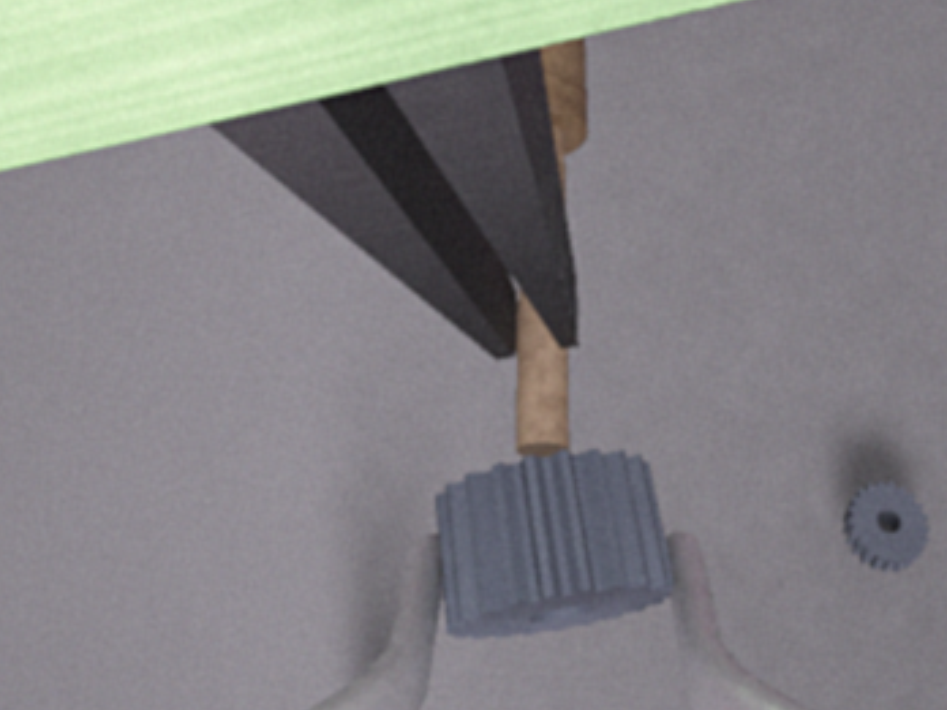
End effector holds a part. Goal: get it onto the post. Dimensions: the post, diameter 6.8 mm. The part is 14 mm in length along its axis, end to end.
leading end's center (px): [543, 484]
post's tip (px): [542, 450]
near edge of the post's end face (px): [542, 442]
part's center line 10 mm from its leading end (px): [556, 572]
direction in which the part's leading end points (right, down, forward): [-0.16, -0.81, 0.56]
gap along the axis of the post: 4.7 mm
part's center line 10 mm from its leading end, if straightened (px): [543, 573]
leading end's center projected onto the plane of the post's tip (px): [543, 445]
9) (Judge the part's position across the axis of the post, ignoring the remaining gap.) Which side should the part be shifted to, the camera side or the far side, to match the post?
The far side, 2.0 mm.
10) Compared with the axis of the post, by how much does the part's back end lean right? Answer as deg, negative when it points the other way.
9
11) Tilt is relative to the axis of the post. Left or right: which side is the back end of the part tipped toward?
Right
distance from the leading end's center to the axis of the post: 2.0 mm
